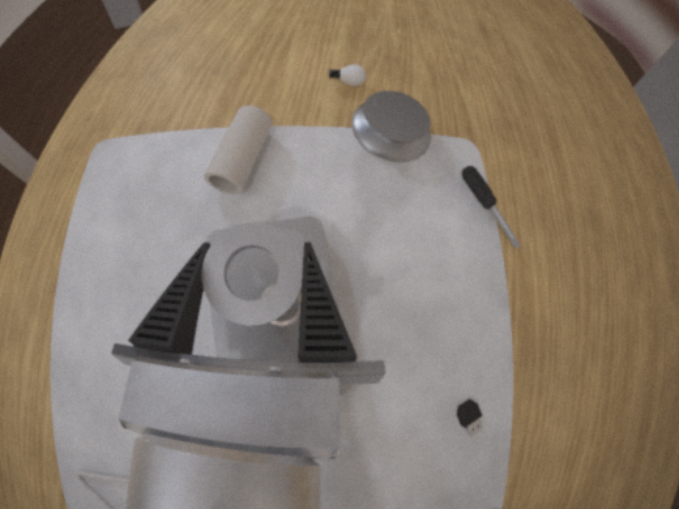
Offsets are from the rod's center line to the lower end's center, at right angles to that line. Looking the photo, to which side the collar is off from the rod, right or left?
Left

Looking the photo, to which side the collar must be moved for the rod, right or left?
Right

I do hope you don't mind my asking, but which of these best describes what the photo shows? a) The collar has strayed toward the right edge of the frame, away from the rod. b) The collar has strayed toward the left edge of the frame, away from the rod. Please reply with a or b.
b

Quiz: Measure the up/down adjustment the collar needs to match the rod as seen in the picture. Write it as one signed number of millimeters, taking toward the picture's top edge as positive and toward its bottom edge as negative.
-12 mm

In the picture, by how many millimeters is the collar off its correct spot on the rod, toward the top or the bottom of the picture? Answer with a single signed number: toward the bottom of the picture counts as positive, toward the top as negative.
-12 mm
